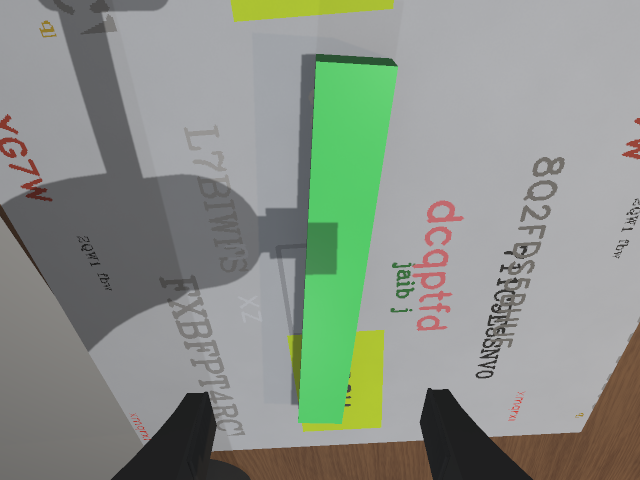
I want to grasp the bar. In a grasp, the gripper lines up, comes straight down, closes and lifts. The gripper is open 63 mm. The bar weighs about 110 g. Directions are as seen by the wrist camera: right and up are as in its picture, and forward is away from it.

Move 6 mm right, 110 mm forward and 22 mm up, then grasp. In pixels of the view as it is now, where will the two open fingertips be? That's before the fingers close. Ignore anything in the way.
(275, 289) and (385, 287)

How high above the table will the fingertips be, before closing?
4 mm

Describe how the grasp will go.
It's held firmly, and lifts cleanly.
